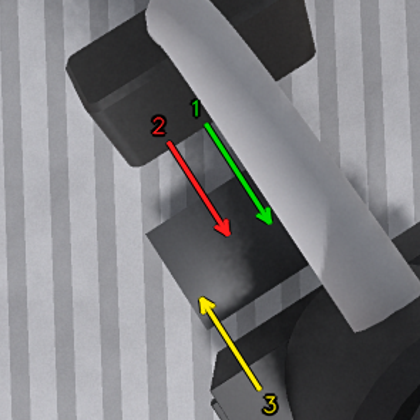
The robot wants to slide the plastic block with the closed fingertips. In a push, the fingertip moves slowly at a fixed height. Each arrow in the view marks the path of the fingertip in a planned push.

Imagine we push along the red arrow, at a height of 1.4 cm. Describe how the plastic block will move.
It slides along with almost no turn.

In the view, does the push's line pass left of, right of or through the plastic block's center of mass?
Through it

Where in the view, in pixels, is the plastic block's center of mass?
[233, 244]

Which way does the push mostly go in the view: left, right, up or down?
down

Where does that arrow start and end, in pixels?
From [169, 143] to [227, 233]
